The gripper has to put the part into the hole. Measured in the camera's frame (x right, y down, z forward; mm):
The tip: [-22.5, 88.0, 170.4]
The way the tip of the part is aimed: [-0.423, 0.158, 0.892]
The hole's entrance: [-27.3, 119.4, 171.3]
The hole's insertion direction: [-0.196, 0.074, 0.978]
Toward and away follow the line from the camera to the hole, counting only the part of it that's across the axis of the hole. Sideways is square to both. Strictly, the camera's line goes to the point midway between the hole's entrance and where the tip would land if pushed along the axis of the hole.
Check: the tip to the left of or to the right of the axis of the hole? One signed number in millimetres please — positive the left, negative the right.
-7.7
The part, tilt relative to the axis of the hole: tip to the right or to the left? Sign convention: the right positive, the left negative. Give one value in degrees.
-14
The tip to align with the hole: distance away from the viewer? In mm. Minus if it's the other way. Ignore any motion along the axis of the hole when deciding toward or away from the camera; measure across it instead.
30.5
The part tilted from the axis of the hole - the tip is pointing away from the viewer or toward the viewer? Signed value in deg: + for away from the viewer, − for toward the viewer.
4
